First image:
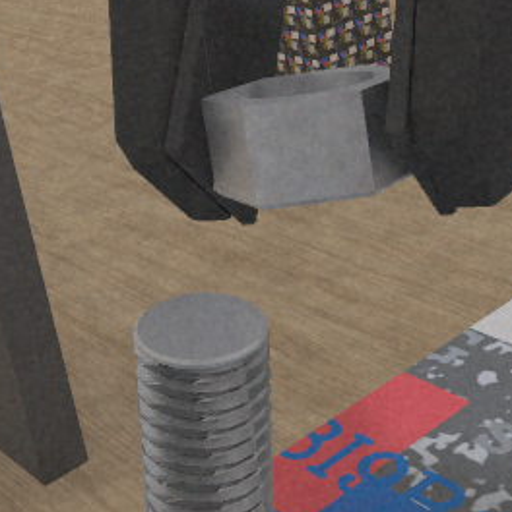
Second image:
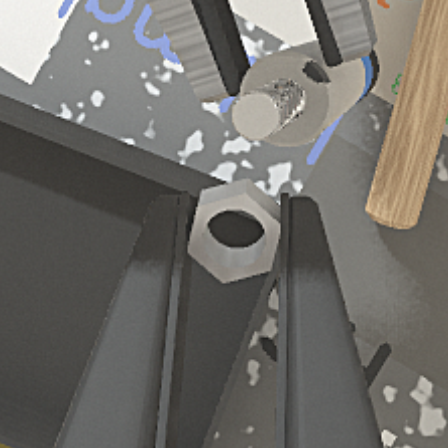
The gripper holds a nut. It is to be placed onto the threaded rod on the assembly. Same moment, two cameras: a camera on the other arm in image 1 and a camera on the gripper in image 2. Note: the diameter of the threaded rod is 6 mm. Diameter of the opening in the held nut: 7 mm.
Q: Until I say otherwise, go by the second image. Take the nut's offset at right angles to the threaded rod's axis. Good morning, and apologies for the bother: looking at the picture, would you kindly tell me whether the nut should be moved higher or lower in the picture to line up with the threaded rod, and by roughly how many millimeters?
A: Higher, by 12 mm
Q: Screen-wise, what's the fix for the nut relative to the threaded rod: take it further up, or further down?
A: Take it further up on the screen.
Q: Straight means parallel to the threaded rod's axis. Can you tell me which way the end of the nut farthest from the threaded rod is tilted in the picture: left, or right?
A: Right
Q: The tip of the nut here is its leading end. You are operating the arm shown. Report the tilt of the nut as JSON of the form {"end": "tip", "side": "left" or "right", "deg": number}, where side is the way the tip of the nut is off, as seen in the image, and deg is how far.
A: {"end": "tip", "side": "left", "deg": 11.5}
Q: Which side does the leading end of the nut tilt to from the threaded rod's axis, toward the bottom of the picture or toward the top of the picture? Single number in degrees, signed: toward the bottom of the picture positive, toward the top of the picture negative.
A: -8.9
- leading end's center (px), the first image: (321, 182)
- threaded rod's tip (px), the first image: (201, 324)
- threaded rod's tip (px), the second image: (254, 116)
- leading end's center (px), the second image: (237, 220)
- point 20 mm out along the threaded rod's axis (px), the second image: (203, 144)
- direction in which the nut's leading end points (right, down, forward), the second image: [0.00, -0.21, 0.98]
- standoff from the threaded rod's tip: 2 mm
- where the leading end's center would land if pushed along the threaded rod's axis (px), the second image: (240, 217)
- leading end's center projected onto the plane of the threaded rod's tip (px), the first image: (321, 211)
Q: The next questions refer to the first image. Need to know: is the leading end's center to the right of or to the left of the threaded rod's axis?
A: right
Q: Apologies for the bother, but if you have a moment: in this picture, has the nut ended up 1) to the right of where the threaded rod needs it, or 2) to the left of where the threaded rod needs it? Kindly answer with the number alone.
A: 1
